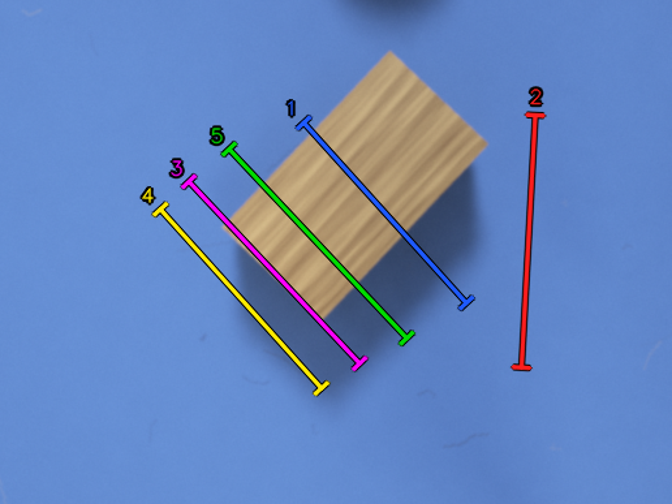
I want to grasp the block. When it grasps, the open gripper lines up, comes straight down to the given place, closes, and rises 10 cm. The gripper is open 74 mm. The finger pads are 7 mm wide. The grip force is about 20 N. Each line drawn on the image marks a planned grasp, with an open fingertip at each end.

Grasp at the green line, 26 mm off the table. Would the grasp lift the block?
Yes
